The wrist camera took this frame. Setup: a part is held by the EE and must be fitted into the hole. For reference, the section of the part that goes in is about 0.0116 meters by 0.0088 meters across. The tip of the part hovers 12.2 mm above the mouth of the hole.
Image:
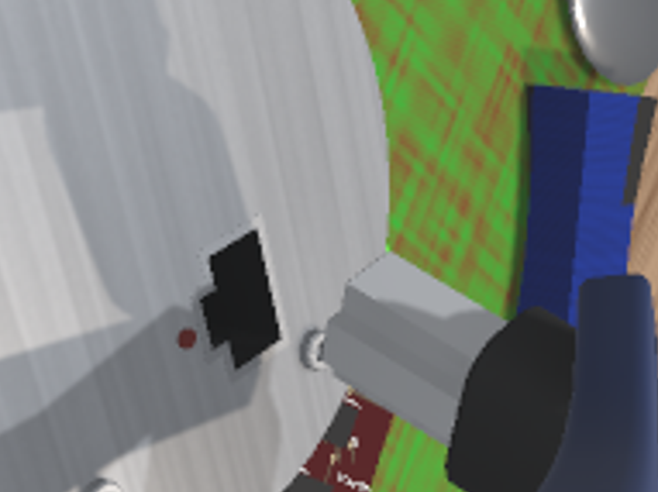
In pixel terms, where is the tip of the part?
(358, 312)
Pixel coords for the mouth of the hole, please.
(245, 299)
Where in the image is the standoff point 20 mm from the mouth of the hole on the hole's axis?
(413, 335)
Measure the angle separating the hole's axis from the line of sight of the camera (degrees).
49
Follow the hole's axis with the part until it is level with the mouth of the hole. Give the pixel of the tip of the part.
(258, 291)
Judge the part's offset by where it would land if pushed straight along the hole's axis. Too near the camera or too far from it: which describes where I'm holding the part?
Too far from it.
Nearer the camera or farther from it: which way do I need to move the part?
Nearer the camera.
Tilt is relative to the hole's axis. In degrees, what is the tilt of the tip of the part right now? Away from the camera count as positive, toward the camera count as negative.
-14°
